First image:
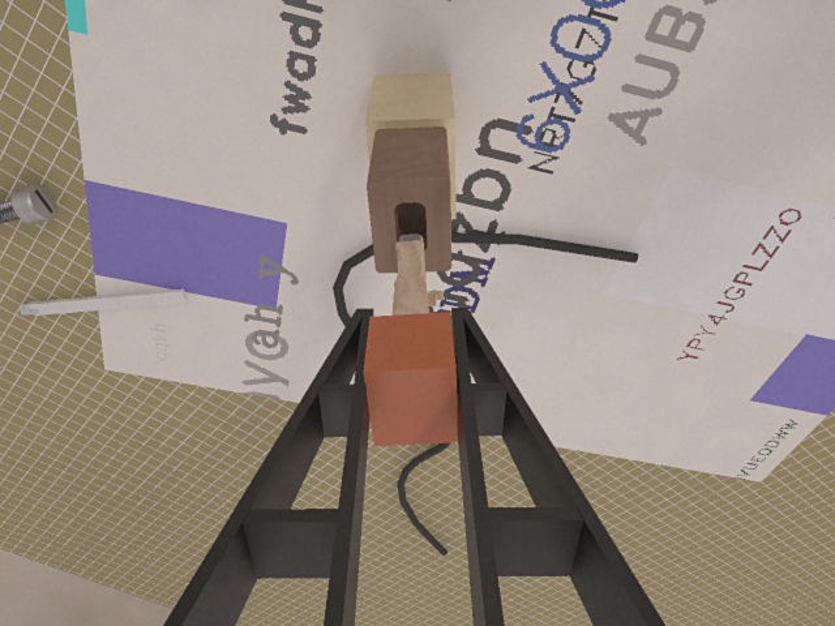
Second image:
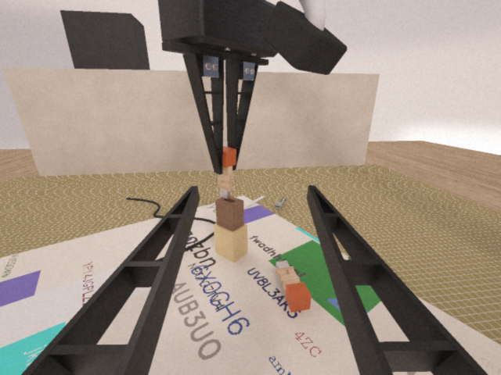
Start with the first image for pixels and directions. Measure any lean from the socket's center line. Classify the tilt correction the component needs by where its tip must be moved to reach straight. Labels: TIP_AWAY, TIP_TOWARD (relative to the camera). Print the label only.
TIP_TOWARD
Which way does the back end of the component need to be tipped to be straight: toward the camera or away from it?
The back end needs to be tipped away from the camera.
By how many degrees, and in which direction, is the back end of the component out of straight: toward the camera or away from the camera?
5°, toward the camera
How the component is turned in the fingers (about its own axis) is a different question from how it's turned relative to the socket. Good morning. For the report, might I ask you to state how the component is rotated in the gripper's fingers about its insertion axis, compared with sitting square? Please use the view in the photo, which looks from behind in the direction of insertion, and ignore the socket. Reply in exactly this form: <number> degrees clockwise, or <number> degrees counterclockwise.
4 degrees counterclockwise
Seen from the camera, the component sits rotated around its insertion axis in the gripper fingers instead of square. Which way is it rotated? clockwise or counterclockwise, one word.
counterclockwise
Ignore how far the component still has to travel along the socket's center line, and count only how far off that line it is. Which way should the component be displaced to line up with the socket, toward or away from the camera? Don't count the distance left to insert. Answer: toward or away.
toward
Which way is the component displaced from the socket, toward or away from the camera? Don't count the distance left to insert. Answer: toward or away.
away
